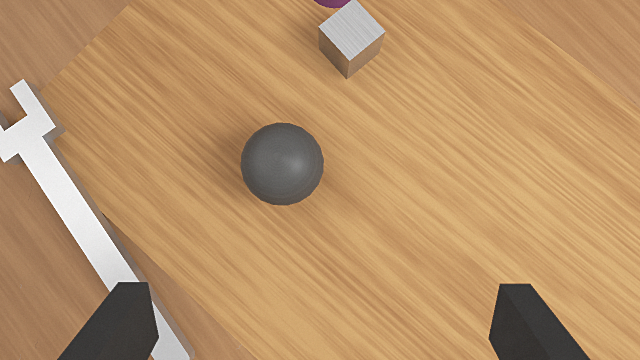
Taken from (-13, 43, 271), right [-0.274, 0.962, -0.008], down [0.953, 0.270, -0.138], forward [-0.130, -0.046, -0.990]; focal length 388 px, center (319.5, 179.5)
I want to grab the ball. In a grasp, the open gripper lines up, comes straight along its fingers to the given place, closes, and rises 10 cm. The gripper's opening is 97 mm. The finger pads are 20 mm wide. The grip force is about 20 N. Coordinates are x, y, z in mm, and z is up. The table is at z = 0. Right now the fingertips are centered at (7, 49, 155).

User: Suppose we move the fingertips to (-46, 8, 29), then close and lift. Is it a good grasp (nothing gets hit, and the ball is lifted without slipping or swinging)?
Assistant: Yes.

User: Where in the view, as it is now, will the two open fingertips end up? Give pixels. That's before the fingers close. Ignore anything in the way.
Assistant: (207, 168) and (360, 168)

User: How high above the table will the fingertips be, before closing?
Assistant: 29 mm
